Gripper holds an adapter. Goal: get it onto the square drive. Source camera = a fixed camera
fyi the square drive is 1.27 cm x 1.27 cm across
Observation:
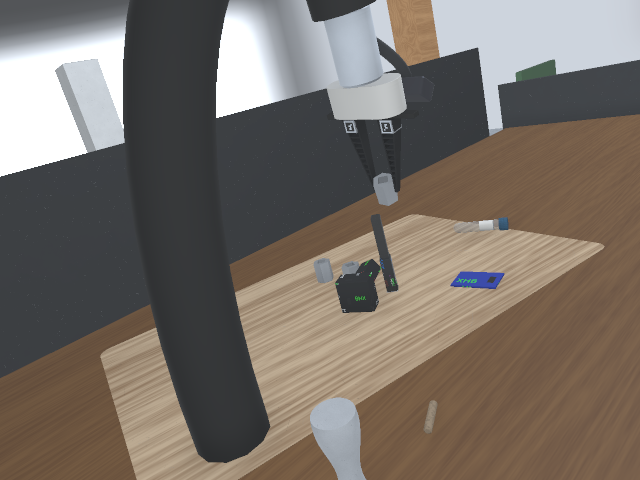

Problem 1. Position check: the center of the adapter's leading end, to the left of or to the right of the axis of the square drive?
right
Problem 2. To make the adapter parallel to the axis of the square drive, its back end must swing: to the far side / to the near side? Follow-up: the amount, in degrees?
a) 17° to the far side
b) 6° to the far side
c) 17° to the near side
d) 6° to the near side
a
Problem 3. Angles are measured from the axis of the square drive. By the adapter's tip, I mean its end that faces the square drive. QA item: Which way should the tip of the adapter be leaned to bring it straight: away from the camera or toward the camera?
The tip should be leaned 17° toward the camera.
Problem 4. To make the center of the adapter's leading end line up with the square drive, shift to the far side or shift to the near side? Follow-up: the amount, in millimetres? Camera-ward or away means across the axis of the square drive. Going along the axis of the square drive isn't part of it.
Can't tell exactly from this view: probably between 2.0 mm to the near side and 12.0 mm to the far side. A closer look or another angle would help.
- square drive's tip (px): (374, 215)
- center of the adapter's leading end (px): (388, 198)
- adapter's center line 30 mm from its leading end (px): (383, 181)
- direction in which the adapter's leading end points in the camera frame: [0.32, 0.67, 0.67]
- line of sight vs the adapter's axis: 49°
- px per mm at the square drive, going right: 0.7
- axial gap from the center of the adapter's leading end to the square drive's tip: 20.3 mm
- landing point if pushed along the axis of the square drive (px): (391, 212)
